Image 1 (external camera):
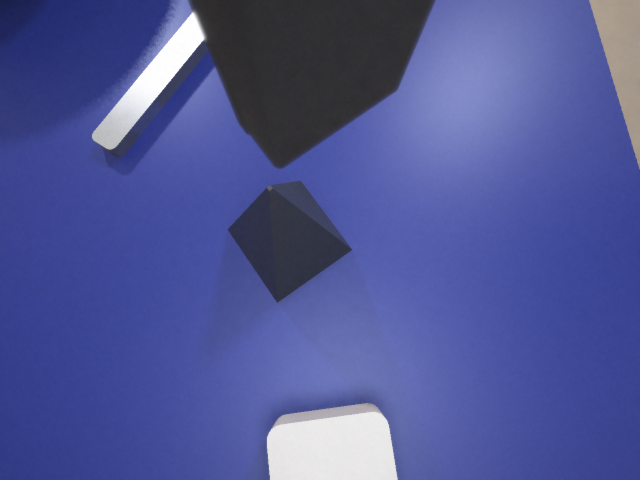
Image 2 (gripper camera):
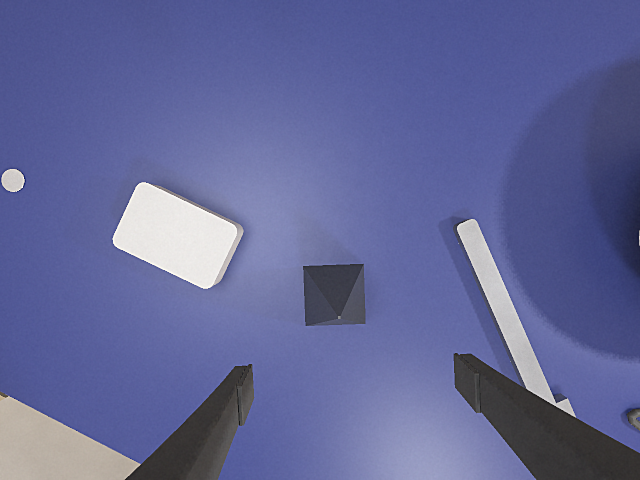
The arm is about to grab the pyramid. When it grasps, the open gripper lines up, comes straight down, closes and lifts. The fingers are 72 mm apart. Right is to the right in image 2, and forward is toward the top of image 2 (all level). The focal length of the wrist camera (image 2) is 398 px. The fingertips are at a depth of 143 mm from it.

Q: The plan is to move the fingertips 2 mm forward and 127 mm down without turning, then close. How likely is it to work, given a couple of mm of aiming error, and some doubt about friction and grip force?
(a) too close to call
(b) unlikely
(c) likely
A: c
